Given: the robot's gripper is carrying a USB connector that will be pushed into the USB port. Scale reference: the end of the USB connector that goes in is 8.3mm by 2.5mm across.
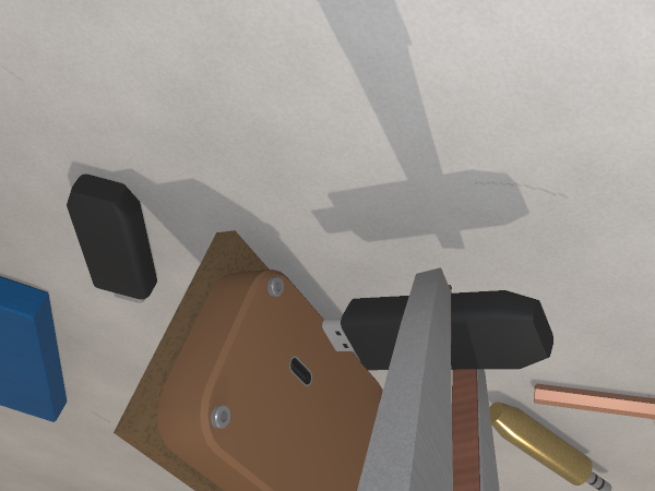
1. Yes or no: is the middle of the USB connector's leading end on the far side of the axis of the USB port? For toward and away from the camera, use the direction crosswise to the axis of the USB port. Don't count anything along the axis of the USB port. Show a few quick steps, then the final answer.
Leading end at (330, 335), USB port at (301, 371)
Gap along the axis ≈ 16.3 mm
Pushed straight in, it lands at (267, 338)
Its miss has a component of 34.5 px towards the camera
Scale that way ≈ 2.79 px/mm
Offset = 34.5 / 2.79 = 12.4 mm
So: no

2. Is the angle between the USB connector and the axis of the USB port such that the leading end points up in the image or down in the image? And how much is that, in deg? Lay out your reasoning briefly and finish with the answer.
Leading end at (330, 335)
30 mm back along its center line: (462, 331)
If it were straight, that would be at (463, 329)
The difference has a component of 2.4 px down in the image
At about 5.39 px/mm, that's 2.4 / 5.39 = 0.4 mm
Its tail end leans asin(0.4 / 30) = 1° that way, so its leading end points up in the image
So: up, 1°

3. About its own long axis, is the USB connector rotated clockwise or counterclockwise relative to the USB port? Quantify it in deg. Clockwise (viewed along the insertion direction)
clockwise, 11°

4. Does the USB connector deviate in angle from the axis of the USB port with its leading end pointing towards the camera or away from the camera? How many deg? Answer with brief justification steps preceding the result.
Leading end at (330, 335)
30 mm back along its center line: (462, 331)
If it were straight, that would be at (463, 329)
The difference has a component of 1.6 px towards the camera
At about 2.16 px/mm, that's 1.6 / 2.16 = 0.7 mm
Its tail end leans asin(0.7 / 30) = 1° that way, so its leading end points away from the camera
So: away, 1°
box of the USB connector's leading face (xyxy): [321, 319, 340, 351]
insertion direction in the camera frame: [-0.90, 0.13, 0.41]
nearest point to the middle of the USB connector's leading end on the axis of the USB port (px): (362, 369)
